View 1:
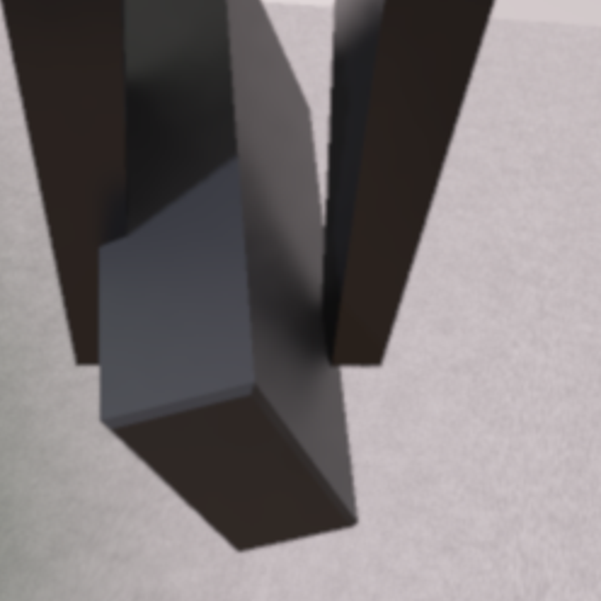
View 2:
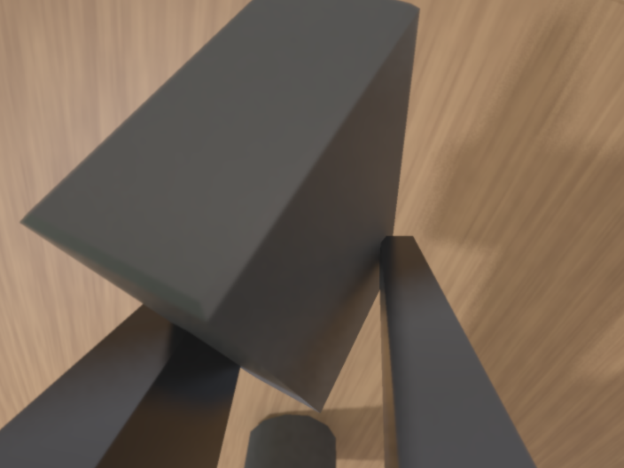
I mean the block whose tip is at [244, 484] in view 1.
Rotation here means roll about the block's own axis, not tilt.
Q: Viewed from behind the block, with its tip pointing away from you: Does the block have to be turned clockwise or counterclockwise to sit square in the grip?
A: Counterclockwise
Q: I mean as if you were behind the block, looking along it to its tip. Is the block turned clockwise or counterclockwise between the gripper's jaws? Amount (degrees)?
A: 26 deg clockwise
